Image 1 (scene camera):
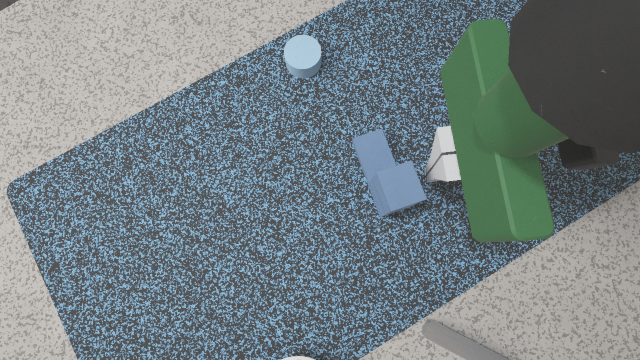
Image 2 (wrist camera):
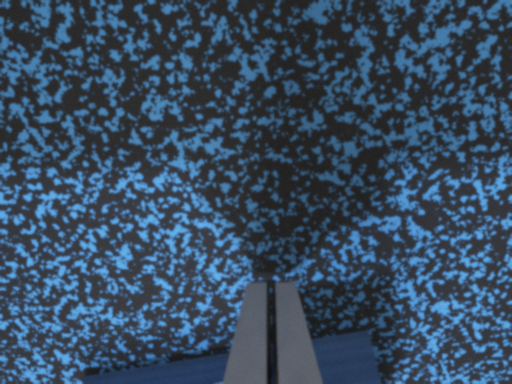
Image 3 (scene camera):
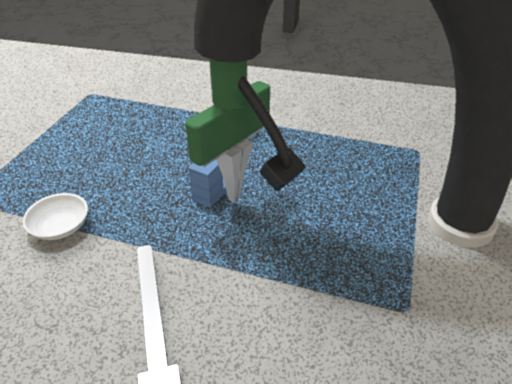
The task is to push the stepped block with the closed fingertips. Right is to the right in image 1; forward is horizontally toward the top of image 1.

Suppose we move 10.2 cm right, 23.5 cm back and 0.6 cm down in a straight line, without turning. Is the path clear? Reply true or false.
false
